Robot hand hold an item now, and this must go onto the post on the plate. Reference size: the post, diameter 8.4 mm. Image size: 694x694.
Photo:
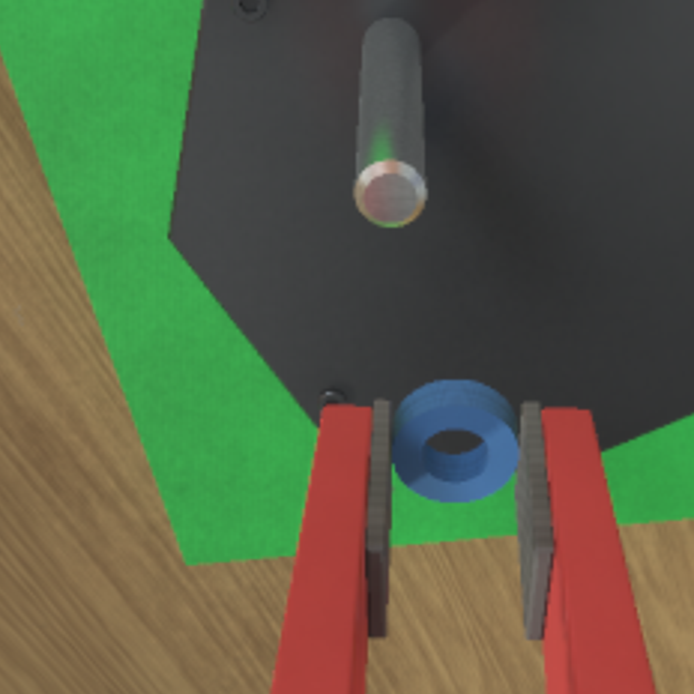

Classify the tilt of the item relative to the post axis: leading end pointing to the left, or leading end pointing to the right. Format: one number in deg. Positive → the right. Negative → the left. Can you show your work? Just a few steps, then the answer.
Leading end at (454, 428)
10 mm back along its center line: (455, 476)
If it were straight, that would be at (457, 475)
The difference has a component of 2.0 px to the left
At about 7.68 px/mm, that's 2.0 / 7.68 = 0.3 mm
Its tail end leans asin(0.3 / 10) = 2° that way, so its leading end points to the right
Answer: +2
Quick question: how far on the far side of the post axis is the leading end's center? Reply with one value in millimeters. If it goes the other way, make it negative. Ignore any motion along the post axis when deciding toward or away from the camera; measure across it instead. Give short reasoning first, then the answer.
Leading end at (454, 428), post at (390, 198)
Gap along the axis ≈ 1.4 mm
Pushed straight on, it lands at (454, 422)
Its miss has a component of 224.0 px further from the camera
Scale that way ≈ 6.77 px/mm
Offset = 224.0 / 6.77 = 33.1 mm
Answer: +33.1
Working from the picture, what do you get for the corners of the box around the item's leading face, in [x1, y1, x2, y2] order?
[392, 377, 516, 475]
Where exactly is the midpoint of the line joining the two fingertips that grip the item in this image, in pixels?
(455, 446)
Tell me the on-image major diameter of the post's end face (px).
54 px
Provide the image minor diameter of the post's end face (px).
50 px
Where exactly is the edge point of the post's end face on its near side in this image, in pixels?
(389, 173)
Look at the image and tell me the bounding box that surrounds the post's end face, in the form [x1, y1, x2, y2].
[363, 173, 417, 223]
